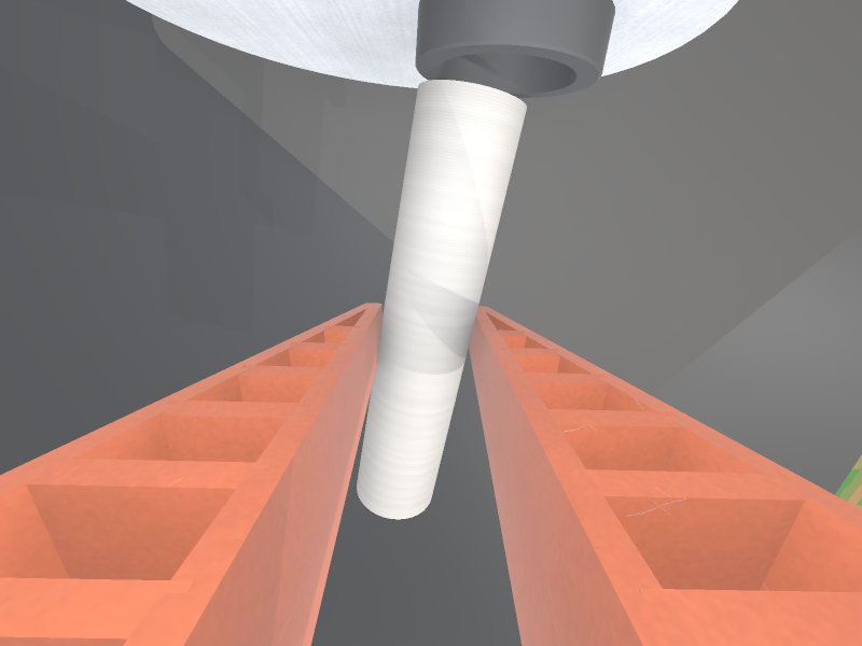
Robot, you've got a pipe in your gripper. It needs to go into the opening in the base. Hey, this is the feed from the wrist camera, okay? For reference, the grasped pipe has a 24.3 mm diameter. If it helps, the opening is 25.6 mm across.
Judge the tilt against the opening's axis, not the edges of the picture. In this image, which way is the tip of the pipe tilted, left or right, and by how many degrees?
Right, 6 degrees
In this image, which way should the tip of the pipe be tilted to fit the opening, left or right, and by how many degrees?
Left, 6 degrees
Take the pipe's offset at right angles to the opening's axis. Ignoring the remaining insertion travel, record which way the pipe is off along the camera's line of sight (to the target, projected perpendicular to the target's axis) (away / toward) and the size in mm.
Away, 13 mm
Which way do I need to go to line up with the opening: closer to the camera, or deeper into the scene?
Closer to the camera.
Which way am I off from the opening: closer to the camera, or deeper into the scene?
Deeper into the scene.
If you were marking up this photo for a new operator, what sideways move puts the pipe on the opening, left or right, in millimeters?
Right, 6 mm
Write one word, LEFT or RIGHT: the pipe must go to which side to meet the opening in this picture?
RIGHT
